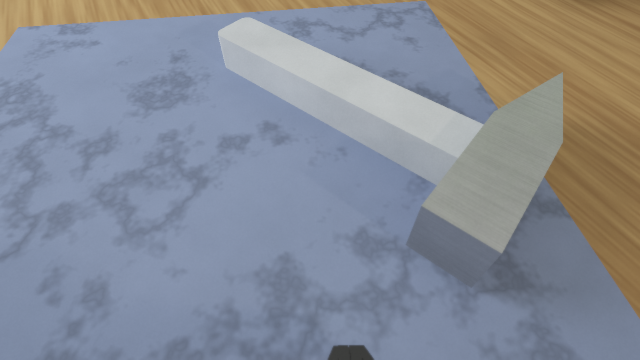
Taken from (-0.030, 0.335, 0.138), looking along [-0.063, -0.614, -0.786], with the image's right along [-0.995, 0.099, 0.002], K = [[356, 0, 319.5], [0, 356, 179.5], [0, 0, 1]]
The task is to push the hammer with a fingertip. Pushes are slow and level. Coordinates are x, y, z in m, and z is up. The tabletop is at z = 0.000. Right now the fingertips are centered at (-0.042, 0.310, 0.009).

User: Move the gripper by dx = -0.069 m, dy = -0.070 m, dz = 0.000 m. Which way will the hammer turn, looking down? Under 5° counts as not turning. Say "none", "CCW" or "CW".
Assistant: none
